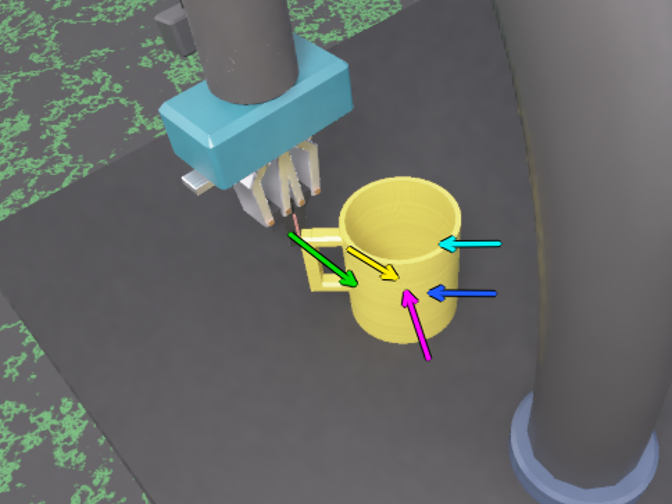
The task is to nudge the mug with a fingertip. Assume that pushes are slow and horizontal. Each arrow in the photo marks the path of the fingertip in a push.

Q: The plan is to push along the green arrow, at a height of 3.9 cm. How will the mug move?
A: It slides, and turns counterclockwise by about 35° (seen from above).

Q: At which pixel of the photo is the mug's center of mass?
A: (394, 268)
